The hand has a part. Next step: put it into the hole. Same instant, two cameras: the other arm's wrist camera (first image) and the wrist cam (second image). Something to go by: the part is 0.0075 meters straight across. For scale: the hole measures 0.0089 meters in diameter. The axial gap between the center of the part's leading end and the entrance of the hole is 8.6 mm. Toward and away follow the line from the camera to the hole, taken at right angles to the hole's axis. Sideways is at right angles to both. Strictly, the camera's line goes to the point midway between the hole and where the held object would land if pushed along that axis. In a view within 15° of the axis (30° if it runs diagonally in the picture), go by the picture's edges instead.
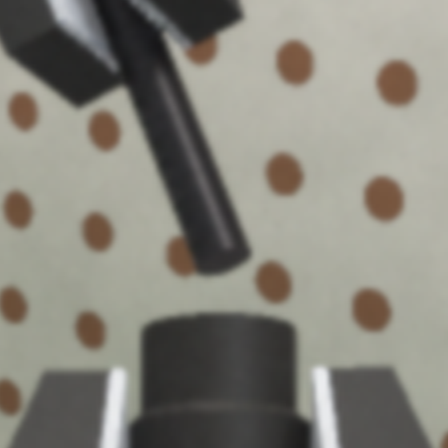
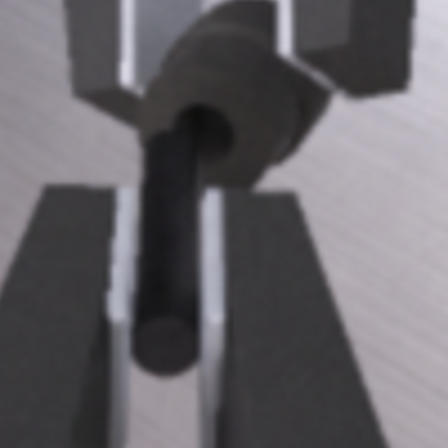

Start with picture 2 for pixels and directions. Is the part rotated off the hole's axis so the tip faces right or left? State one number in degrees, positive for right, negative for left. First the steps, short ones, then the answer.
Tip at (171, 155)
30 mm back along its center line: (167, 278)
If it were straight, that would be at (72, 266)
The difference has a component of 79.4 px right
At about 8.93 px/mm, that's 79.4 / 8.93 = 8.9 mm
Its rear end leans asin(8.9 / 30) = 17° that way, so its tip points left
Answer: -17
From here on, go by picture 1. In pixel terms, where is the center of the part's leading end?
(224, 261)
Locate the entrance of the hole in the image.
(218, 331)
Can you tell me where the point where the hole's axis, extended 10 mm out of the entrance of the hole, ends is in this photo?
(218, 253)
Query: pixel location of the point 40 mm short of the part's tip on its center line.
(124, 8)
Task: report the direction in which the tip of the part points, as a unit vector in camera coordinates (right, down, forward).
[0.35, 0.84, -0.42]
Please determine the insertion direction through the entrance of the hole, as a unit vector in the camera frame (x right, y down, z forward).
[0.01, 0.95, -0.32]
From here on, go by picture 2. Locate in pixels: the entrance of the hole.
(203, 134)
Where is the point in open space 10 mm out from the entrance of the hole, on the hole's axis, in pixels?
(175, 166)
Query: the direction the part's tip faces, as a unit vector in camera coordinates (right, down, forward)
[0.01, -0.40, 0.92]
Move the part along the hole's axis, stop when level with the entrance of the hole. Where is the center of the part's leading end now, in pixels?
(195, 127)
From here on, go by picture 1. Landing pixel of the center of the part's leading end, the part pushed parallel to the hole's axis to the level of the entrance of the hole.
(225, 329)
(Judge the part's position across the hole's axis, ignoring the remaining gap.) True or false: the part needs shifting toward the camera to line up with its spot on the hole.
False
